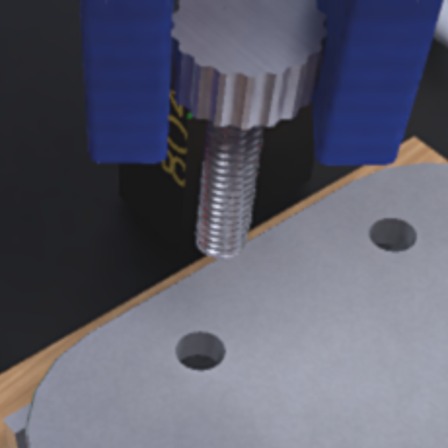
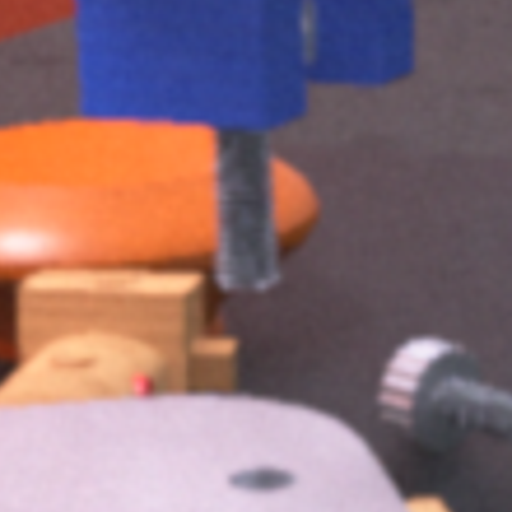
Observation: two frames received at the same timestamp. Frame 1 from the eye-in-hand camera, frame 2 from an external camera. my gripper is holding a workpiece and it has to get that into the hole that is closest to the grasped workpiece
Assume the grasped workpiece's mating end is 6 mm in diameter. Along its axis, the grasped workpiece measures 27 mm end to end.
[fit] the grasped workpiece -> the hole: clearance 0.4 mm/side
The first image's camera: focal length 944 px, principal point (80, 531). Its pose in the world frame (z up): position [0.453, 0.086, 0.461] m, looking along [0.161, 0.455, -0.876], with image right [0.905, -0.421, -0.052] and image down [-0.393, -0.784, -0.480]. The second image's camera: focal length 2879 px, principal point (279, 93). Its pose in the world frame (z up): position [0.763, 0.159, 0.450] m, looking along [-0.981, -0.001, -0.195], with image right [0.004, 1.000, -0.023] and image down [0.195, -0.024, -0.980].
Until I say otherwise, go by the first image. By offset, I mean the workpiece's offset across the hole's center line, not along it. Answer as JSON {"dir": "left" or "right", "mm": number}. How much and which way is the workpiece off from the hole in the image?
{"dir": "right", "mm": 1.2}
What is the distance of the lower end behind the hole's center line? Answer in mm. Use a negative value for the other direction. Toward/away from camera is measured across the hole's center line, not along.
-0.2
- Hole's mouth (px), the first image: (200, 350)
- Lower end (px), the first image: (220, 240)
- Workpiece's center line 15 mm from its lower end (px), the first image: (234, 132)
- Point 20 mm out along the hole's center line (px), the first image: (210, 239)
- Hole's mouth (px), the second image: (262, 479)
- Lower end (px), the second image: (248, 279)
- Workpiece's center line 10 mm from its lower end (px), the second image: (243, 176)
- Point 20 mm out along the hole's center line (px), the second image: (257, 278)
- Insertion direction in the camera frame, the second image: [0.02, 0.98, 0.20]
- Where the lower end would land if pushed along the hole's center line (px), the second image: (253, 482)
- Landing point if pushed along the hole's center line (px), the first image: (209, 352)
